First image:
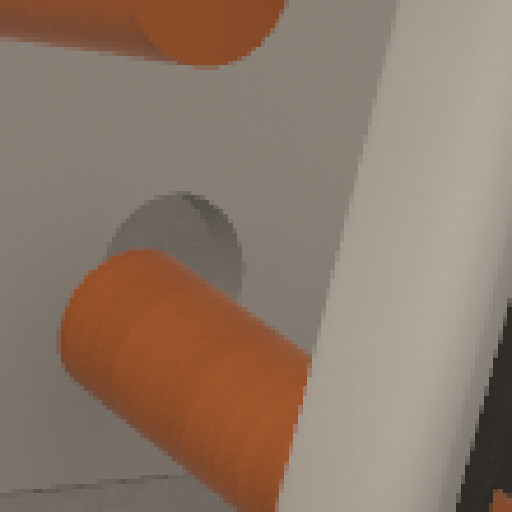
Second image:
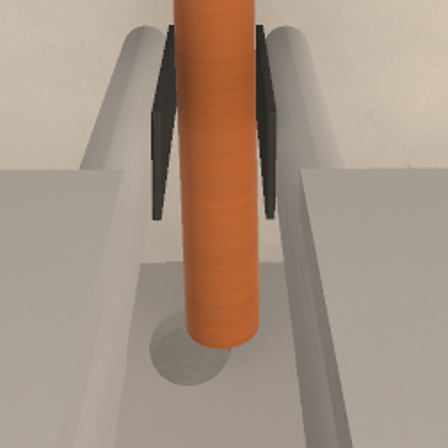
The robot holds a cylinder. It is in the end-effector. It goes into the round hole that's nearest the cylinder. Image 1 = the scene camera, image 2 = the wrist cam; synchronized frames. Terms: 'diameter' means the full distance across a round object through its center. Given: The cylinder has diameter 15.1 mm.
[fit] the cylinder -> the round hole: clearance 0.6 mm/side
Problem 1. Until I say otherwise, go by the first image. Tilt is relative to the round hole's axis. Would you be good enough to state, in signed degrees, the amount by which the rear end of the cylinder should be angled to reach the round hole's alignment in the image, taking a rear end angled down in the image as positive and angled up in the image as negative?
-14°
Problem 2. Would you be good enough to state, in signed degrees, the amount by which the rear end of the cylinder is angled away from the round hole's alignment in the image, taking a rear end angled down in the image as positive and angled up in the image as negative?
+14°
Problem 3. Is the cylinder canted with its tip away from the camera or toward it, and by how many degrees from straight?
Tip toward the camera, 6°
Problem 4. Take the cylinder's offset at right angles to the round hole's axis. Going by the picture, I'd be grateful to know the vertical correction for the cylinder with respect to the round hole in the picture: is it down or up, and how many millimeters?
Up, 5 mm
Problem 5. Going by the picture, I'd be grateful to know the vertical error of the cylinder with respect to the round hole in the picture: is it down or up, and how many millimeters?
Down, 5 mm
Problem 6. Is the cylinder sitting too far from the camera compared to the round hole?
No
